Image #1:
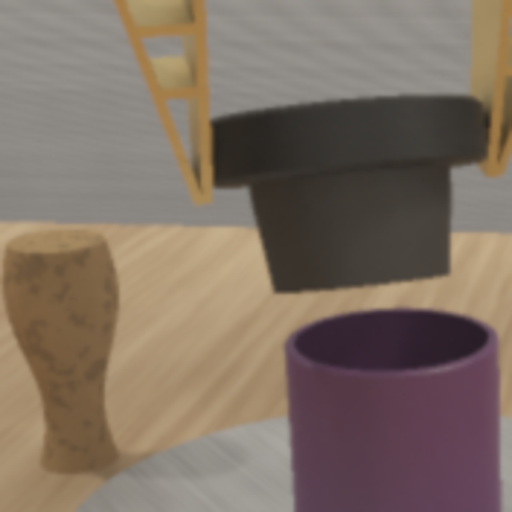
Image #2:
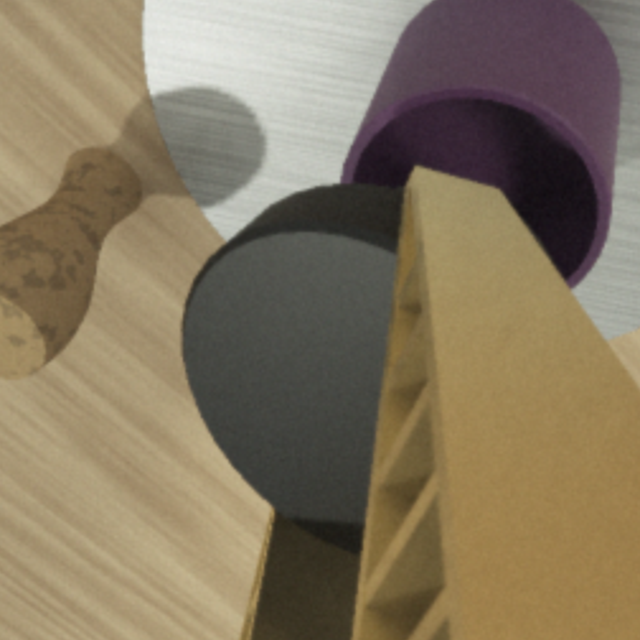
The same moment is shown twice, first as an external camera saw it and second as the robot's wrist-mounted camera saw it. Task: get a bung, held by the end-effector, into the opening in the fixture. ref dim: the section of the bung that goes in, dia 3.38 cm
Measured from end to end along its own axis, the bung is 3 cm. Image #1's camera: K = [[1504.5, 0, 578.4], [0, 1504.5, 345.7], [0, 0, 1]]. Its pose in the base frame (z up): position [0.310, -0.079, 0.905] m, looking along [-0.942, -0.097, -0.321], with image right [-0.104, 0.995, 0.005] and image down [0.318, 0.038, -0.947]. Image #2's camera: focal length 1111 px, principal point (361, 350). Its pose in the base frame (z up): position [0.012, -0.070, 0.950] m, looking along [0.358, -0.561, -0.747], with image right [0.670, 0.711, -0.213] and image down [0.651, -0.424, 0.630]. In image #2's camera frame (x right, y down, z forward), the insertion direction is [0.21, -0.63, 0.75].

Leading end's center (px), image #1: (362, 283)
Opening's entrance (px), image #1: (392, 338)
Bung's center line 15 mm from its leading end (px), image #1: (352, 196)
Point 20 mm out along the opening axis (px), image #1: (388, 227)
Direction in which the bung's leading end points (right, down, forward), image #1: [0.10, 0.99, 0.09]
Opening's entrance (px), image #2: (471, 211)
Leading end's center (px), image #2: (451, 286)
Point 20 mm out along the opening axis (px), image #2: (449, 298)
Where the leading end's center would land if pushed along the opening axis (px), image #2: (463, 241)
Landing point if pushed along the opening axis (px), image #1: (365, 343)

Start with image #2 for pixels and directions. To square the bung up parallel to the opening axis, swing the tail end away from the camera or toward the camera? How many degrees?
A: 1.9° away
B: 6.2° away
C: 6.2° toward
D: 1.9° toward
A

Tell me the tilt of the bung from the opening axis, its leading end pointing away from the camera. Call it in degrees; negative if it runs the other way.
1.9

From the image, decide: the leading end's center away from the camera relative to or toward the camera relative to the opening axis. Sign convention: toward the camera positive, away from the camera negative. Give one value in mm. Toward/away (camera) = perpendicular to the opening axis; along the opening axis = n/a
-5.1

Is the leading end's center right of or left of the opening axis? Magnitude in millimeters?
Left, 0.1 mm

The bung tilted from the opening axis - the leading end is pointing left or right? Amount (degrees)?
Right, 14.5°

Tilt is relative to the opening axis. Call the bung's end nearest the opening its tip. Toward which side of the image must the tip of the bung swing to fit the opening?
Left
